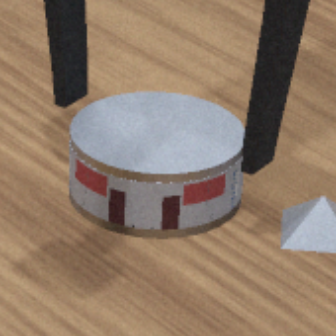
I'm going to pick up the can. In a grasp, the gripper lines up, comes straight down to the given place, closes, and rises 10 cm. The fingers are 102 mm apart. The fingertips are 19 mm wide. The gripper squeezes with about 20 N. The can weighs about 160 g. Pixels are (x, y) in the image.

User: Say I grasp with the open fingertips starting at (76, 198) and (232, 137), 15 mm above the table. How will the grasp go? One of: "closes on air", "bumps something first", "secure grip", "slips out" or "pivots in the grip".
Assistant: secure grip
